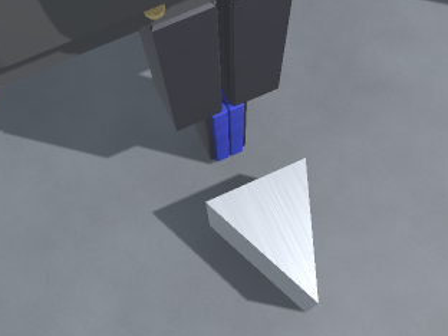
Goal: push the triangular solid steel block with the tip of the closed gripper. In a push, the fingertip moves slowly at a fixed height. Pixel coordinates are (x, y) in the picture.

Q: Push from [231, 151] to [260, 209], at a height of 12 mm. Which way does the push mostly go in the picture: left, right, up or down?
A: down

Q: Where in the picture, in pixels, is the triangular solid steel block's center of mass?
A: [272, 230]

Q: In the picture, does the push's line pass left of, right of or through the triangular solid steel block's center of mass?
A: Through it

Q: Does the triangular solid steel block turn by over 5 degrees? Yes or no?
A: No
